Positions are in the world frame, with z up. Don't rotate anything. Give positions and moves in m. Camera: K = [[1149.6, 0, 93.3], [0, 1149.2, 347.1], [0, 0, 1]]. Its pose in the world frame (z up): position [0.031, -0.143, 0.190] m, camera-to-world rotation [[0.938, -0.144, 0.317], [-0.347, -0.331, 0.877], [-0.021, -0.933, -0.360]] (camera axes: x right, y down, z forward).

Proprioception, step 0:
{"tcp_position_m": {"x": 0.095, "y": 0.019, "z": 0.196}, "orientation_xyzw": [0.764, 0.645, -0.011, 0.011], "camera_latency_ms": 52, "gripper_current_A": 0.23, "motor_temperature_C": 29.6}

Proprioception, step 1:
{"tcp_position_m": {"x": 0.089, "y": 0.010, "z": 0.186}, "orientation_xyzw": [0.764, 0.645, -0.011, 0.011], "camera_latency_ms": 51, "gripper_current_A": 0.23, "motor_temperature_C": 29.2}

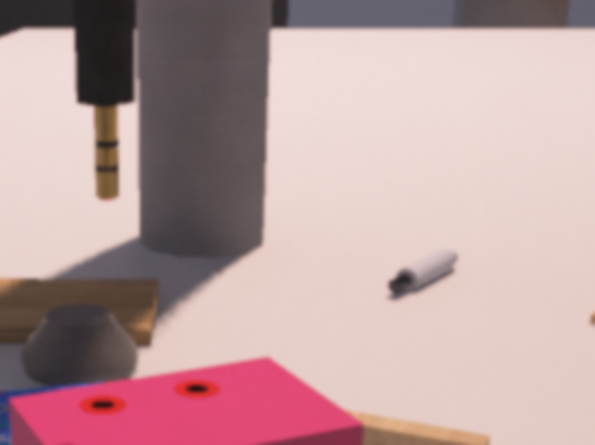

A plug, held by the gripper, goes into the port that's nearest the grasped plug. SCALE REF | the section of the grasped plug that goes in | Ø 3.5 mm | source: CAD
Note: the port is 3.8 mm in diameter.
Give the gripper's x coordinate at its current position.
0.089
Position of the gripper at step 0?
{"x": 0.095, "y": 0.019, "z": 0.196}
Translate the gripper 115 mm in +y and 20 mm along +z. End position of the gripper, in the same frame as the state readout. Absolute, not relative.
{"x": 0.089, "y": 0.125, "z": 0.206}
